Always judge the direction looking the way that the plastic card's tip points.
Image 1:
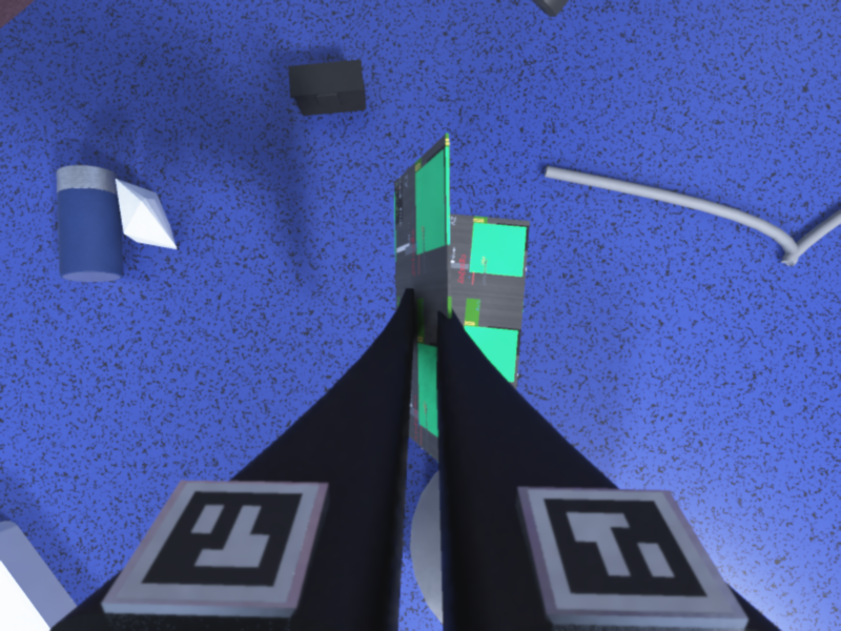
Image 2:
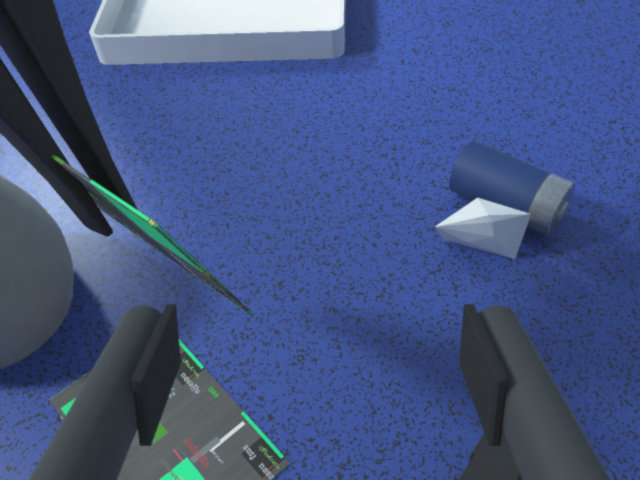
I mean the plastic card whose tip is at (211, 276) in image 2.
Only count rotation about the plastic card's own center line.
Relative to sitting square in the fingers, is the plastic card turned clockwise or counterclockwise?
Clockwise

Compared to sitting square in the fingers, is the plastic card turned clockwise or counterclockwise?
Clockwise
